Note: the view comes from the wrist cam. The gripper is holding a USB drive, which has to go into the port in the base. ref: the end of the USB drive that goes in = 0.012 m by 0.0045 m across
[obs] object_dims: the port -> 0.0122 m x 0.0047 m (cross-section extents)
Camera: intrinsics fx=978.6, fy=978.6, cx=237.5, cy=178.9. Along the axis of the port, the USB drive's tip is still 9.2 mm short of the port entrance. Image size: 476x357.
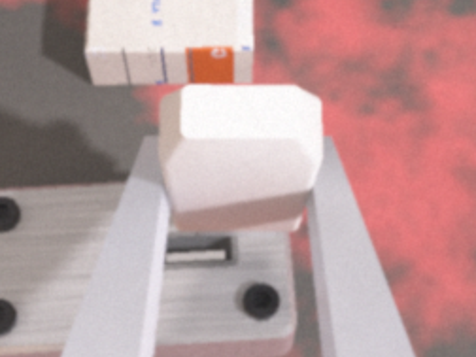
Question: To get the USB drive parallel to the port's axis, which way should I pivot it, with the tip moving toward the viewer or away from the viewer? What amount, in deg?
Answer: toward, 10 degrees
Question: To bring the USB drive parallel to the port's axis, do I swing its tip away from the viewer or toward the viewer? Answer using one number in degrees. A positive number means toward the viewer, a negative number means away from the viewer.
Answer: +10
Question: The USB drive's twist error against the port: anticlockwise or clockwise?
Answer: The twist error is clockwise.
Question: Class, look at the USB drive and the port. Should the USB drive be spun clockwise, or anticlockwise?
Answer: anticlockwise
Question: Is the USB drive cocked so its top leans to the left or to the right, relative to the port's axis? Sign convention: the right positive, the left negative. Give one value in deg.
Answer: 0
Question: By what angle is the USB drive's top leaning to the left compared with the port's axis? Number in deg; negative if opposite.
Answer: 0
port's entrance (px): [194, 249]
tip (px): [235, 222]
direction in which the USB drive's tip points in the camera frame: [-0.01, 0.26, 0.97]
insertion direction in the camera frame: [0.00, 0.42, 0.91]
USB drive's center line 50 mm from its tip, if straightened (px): [233, 47]
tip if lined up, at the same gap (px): [192, 228]
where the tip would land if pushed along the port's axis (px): [235, 243]
